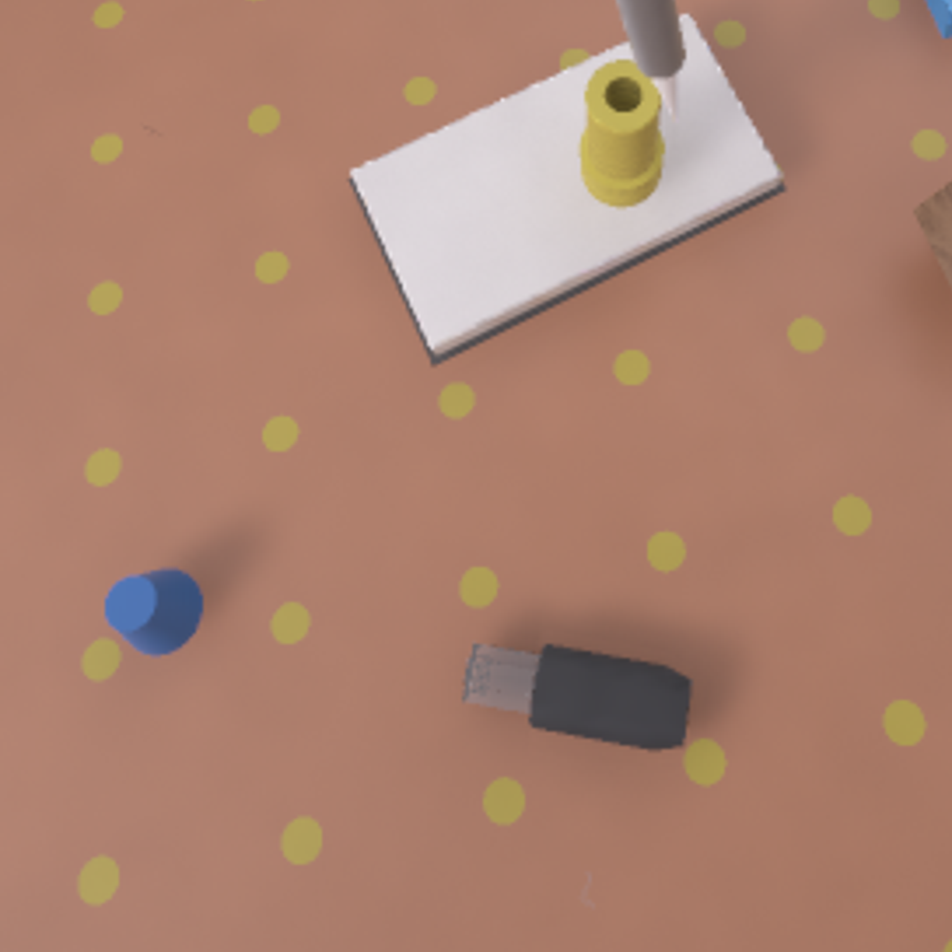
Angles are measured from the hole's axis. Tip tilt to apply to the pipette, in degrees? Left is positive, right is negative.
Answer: +7°
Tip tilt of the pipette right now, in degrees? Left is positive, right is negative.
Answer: -7°
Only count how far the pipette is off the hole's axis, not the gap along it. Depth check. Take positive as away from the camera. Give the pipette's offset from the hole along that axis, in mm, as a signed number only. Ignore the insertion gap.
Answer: -5.1
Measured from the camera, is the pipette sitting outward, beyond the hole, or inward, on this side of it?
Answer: Inward
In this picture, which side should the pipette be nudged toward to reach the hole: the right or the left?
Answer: It should be nudged toward the left.
